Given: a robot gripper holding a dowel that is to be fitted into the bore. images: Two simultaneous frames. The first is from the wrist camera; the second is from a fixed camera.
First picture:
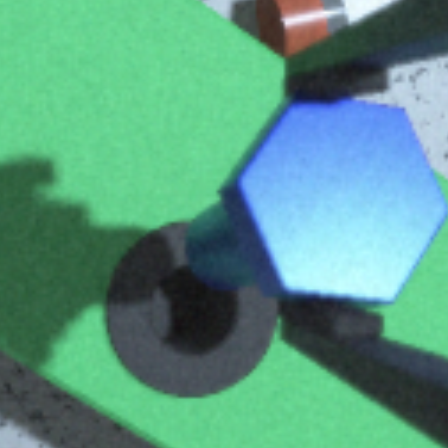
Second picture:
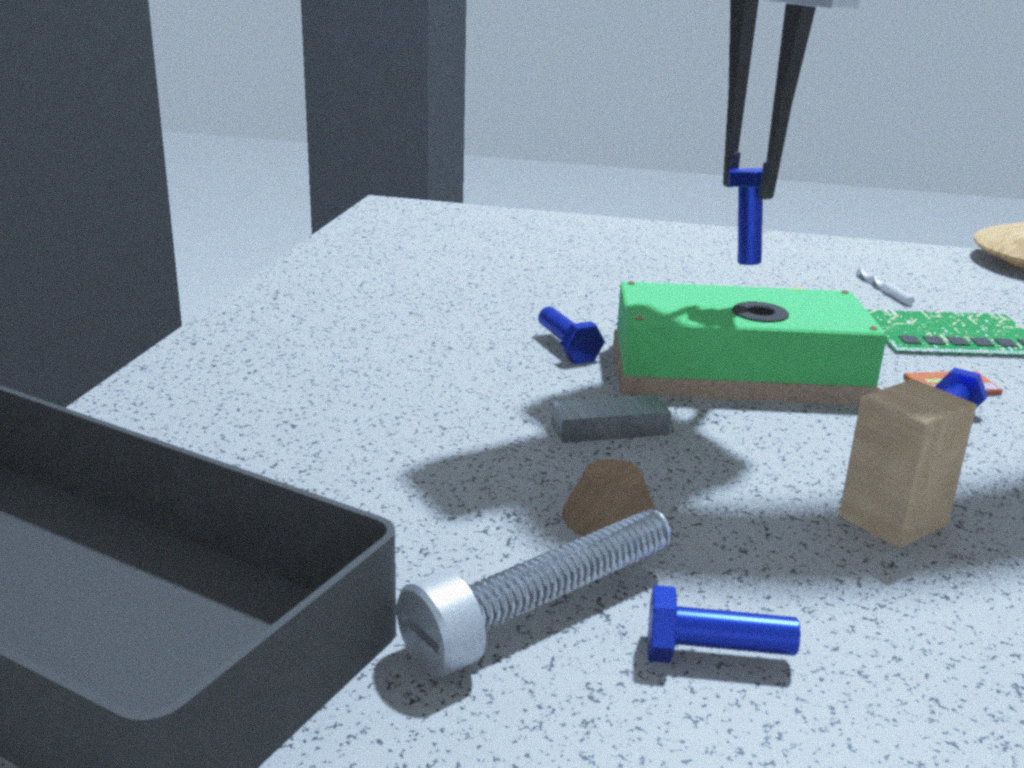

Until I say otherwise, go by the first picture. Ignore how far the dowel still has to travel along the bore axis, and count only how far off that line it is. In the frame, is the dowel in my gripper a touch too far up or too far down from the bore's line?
up
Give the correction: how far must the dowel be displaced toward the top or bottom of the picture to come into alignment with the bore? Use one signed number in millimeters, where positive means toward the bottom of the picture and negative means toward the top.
+11.3 mm
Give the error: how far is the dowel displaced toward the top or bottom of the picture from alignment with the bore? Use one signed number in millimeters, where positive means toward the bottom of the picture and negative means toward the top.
-11.3 mm
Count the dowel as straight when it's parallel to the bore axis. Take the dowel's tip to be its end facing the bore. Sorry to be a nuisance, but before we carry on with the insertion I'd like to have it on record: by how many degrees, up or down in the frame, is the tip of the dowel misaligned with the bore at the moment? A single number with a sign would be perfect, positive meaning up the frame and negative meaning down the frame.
-10°
